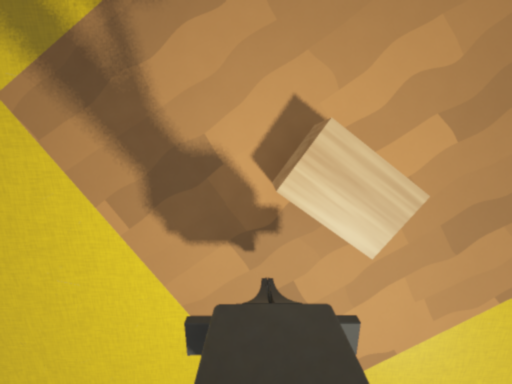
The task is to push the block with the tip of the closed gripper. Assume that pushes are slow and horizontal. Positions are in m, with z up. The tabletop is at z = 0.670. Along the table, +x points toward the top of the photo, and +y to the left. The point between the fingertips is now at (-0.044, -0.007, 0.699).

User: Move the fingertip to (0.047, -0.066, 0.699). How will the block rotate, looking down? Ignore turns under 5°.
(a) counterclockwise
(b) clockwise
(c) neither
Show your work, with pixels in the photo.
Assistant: The push goes from (267, 281) to (347, 174).
In the photo, it goes mostly up.
The center of mass is at (342, 188). Projected to the push's height, it's at (347, 191).
The push's line passes left of the center of mass.
Pushing up, left of the center of mass, turns it clockwise.
Answer: b

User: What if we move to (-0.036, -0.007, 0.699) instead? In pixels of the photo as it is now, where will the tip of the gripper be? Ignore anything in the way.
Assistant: (267, 273)

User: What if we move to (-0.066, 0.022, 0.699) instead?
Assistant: (233, 304)

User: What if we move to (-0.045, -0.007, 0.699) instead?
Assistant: (267, 282)

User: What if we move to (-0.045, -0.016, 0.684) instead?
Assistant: (275, 271)
